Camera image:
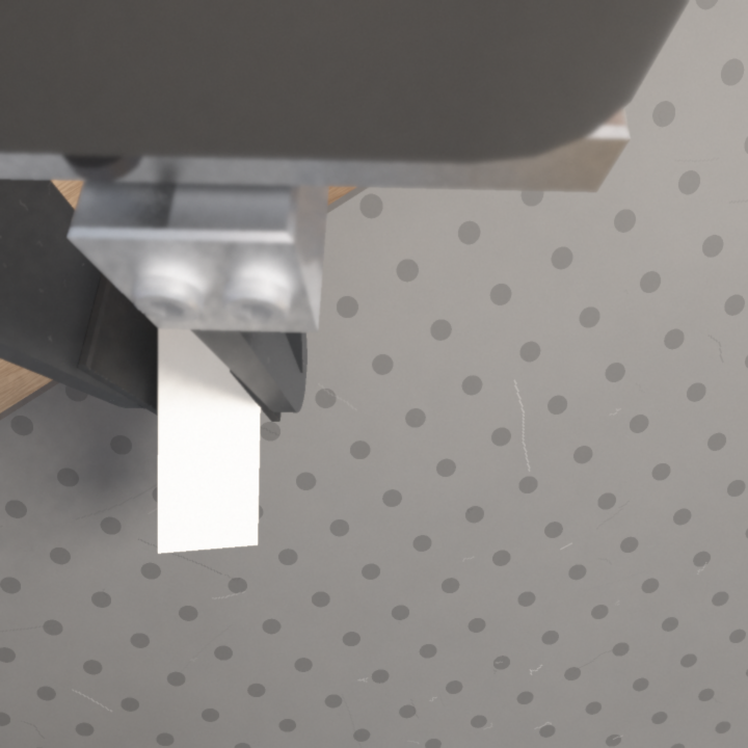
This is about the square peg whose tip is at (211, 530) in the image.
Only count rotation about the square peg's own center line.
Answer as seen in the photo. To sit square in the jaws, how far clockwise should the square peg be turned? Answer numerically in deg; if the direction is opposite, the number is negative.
16.9
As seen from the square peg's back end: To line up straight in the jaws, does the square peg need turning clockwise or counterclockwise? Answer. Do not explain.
Clockwise
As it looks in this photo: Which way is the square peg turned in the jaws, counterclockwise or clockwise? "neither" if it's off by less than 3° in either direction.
Counterclockwise
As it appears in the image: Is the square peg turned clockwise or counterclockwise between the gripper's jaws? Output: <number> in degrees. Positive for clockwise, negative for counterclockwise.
-16.9
